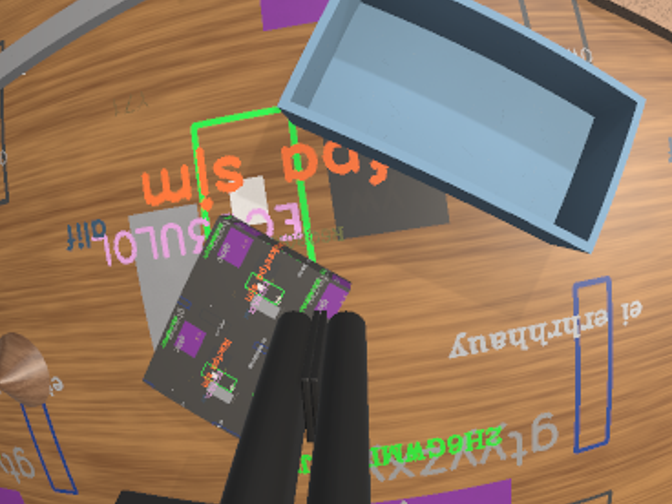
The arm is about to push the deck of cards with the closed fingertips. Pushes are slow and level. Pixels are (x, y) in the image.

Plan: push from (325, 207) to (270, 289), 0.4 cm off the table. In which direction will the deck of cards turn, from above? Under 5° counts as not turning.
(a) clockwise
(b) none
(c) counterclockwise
b
